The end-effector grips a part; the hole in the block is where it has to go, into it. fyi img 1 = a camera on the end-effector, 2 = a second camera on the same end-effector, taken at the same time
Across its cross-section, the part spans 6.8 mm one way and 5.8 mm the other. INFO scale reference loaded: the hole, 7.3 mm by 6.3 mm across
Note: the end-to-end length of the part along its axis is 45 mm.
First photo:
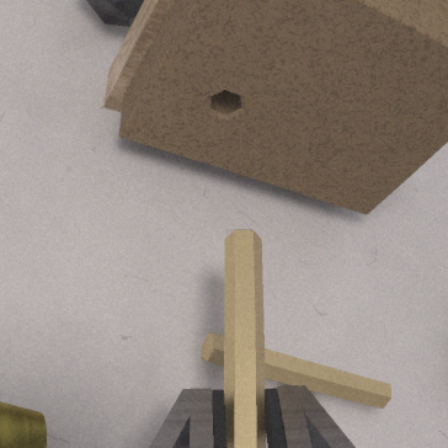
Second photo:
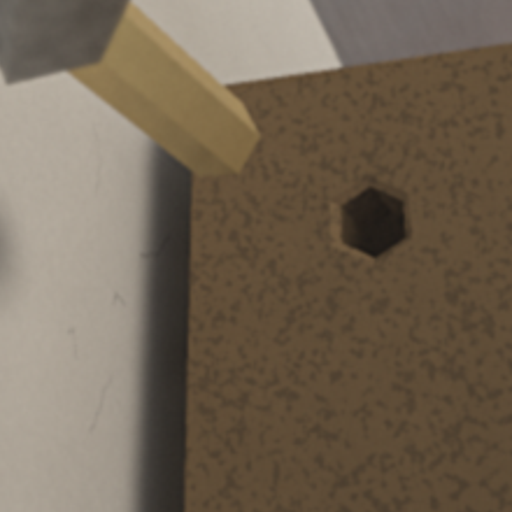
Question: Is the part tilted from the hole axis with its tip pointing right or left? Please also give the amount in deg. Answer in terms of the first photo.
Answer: right, 1 deg
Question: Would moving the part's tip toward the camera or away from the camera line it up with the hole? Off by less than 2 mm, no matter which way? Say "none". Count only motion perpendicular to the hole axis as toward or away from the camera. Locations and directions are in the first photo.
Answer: toward
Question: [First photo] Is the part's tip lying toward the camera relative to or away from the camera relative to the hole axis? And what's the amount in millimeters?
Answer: away, 4.0 mm
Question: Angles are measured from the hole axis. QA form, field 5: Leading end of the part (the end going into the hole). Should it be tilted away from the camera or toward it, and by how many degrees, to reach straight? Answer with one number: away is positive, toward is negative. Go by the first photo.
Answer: 2°
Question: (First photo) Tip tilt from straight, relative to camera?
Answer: 2° toward the camera.
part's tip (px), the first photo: x=243, y=236
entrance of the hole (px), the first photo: x=226, y=105
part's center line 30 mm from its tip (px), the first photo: x=244, y=394
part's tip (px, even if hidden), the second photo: x=223, y=141
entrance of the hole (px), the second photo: x=369, y=219
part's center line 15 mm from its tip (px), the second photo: x=131, y=63
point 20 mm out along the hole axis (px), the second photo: x=296, y=140
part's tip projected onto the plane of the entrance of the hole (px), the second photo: x=348, y=262
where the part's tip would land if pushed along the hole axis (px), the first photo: x=237, y=118
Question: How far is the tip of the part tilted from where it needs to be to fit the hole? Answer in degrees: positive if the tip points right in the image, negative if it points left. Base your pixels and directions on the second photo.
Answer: +3°
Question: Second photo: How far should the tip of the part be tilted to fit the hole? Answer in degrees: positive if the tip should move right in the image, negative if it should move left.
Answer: -3°
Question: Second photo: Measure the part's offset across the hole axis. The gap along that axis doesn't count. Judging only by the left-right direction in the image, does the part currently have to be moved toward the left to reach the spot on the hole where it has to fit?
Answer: No
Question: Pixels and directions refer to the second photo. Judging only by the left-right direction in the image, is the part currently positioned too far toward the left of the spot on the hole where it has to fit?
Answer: Yes
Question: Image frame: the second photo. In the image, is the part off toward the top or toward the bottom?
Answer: Bottom
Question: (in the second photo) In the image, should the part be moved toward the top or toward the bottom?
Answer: Top
